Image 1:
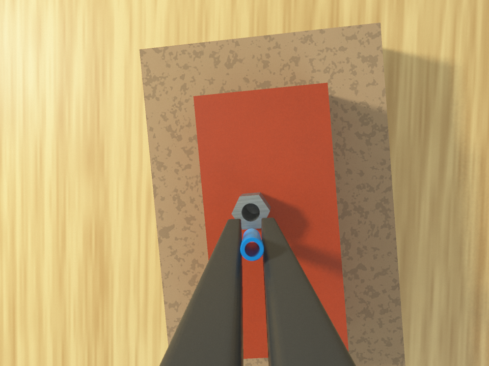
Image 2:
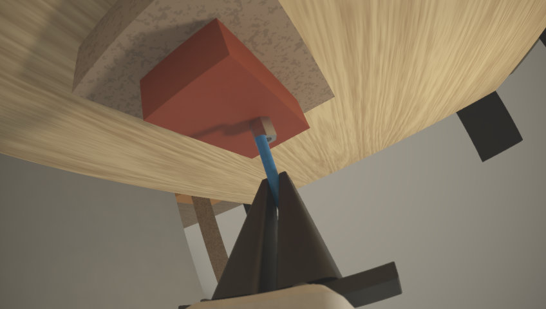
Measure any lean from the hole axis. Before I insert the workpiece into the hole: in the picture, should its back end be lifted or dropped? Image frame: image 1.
Dropped
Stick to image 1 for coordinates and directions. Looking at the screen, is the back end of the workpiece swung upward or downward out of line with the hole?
upward
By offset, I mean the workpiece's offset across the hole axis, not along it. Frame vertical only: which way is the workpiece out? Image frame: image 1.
Toward the bottom
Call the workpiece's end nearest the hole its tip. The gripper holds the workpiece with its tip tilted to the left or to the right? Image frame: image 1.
The tip is tilted to the left.
